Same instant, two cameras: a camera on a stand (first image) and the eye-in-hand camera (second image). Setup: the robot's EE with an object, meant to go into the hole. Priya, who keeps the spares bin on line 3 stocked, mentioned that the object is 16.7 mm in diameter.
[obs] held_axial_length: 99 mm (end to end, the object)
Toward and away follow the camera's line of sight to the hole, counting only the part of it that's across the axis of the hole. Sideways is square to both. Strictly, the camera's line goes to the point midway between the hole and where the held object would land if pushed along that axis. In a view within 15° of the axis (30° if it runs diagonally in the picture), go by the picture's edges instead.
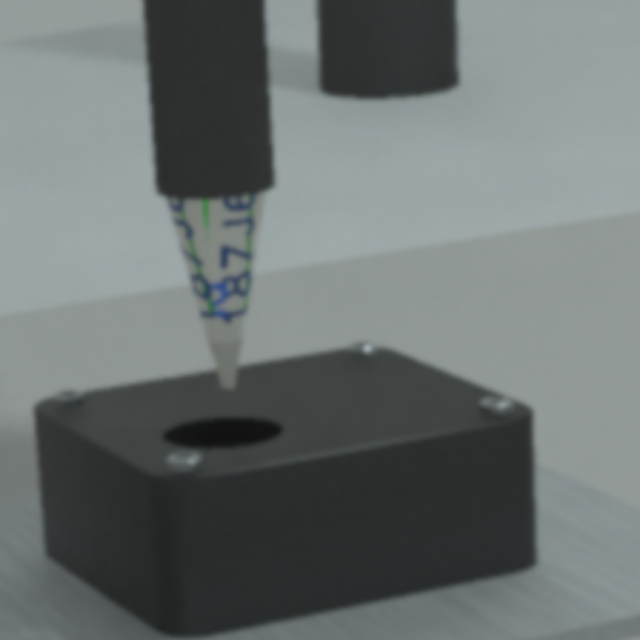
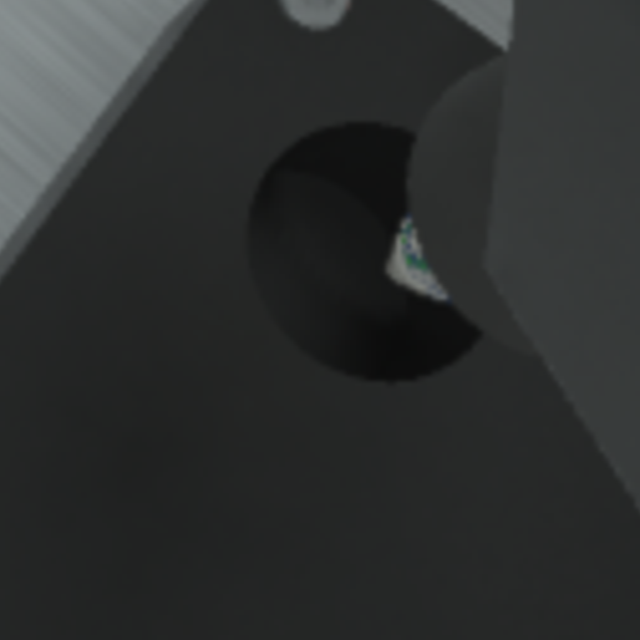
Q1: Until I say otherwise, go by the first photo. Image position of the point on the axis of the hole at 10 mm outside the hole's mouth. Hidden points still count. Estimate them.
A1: (218, 363)
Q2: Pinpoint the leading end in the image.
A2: (228, 387)
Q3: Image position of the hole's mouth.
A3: (223, 432)
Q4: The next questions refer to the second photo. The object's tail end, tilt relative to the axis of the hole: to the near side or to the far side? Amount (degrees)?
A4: 0°
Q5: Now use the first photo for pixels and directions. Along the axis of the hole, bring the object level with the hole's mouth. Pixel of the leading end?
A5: (230, 429)
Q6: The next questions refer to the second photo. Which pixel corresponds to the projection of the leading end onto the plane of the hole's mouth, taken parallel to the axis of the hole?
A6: (373, 279)
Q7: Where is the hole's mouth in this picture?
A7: (375, 249)
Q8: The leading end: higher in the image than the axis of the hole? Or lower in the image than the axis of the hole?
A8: Lower
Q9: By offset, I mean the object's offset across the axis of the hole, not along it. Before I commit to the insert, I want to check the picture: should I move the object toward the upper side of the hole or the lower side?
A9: Move it toward the upper side in the picture.
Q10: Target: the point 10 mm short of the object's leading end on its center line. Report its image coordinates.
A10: (451, 249)
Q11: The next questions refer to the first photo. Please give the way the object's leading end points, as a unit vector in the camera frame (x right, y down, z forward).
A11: [0.05, 0.96, 0.29]
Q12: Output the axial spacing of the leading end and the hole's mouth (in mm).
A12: 6.1 mm
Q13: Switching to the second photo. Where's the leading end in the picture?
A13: (401, 268)
